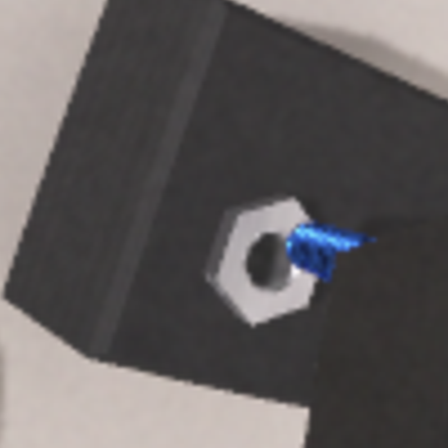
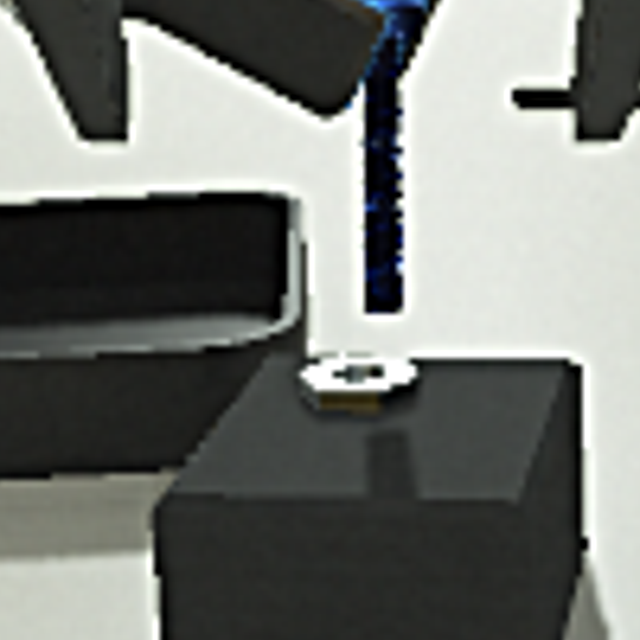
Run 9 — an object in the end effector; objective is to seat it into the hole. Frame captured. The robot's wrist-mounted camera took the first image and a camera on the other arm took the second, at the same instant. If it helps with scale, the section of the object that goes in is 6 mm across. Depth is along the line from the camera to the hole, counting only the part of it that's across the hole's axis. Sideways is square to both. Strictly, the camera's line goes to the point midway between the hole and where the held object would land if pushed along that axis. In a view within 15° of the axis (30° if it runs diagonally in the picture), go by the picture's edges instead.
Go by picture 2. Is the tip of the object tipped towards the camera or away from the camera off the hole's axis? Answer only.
Towards

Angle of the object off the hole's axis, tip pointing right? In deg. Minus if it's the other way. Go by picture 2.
-3

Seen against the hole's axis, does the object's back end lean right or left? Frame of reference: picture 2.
Right

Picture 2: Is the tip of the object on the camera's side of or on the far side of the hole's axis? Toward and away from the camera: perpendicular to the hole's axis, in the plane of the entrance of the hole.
Far side

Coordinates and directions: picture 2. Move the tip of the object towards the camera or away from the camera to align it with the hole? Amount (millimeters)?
Towards, 1.6 mm

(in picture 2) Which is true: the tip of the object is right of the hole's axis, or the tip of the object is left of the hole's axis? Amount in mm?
Right, 3.7 mm

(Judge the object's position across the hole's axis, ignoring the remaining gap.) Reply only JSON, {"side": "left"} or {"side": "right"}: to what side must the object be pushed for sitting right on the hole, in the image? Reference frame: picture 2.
{"side": "left"}

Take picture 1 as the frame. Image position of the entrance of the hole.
[273, 261]

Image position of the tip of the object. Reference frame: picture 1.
[306, 245]

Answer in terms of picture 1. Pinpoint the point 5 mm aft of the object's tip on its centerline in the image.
[329, 252]

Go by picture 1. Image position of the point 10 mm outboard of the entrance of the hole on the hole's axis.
[322, 280]

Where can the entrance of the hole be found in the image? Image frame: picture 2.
[359, 373]

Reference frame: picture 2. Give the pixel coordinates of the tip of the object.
[383, 310]

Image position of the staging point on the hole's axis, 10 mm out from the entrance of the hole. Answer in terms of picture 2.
[355, 302]

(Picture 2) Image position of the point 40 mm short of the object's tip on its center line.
[380, 14]

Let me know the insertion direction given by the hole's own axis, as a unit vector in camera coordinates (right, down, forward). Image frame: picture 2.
[0.05, 0.98, 0.19]

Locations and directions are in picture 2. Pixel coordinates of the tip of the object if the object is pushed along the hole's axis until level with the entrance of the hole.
[386, 368]

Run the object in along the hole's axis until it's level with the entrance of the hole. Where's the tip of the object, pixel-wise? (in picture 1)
[267, 231]
